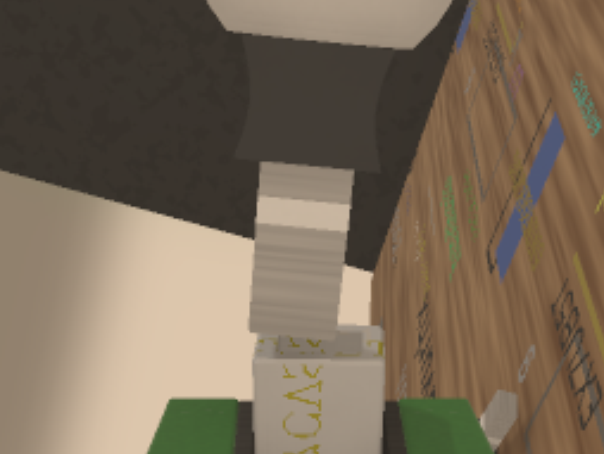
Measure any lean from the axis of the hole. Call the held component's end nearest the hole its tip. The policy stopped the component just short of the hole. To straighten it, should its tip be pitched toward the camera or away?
Its tip should be pitched away from the camera.
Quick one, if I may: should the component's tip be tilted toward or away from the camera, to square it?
Away
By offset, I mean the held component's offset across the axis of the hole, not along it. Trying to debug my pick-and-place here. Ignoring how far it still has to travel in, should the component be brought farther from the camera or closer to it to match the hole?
Farther
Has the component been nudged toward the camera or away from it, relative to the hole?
Toward it
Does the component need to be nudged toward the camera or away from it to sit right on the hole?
Away from it
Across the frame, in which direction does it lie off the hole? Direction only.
left
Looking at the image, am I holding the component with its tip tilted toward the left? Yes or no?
Yes
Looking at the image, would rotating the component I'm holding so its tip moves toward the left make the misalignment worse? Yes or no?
Yes
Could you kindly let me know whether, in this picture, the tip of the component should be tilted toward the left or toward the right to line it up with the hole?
The tip should be tilted toward the right.
